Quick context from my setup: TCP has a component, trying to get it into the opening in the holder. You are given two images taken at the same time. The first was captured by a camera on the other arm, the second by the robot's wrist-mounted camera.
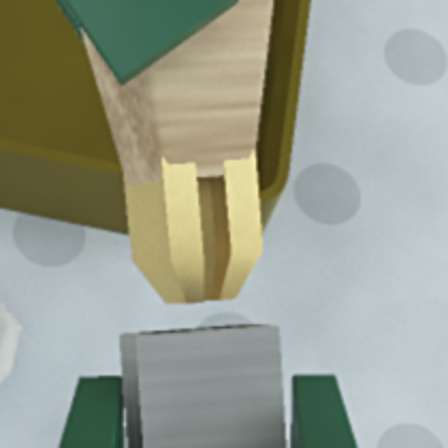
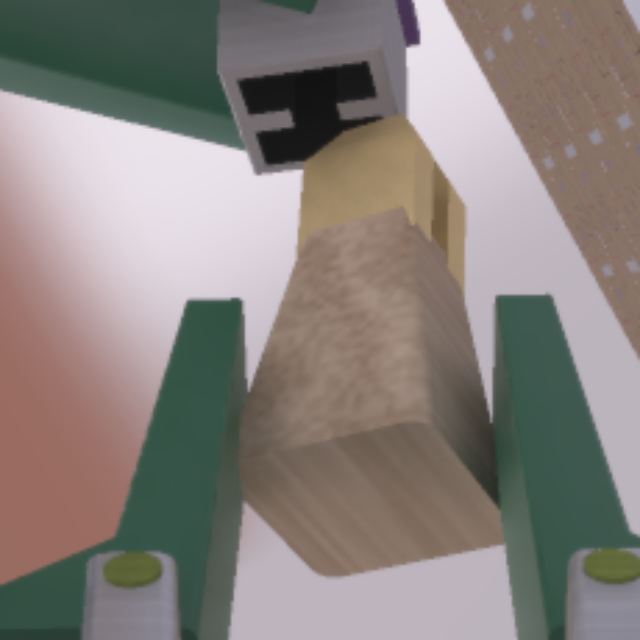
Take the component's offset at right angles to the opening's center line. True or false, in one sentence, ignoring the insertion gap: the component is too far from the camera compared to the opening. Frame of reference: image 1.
True, it is too far from the camera.
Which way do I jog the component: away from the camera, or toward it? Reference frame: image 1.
toward
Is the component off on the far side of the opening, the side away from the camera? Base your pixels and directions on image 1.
Yes
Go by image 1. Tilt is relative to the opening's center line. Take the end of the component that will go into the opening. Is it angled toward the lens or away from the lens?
Away from the lens
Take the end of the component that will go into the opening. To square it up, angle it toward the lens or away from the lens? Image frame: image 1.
Toward the lens
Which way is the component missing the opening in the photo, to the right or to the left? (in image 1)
It's missing it to the right.
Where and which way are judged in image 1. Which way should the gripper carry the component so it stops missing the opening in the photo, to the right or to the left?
It should carry it to the left.
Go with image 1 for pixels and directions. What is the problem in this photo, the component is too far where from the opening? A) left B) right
B
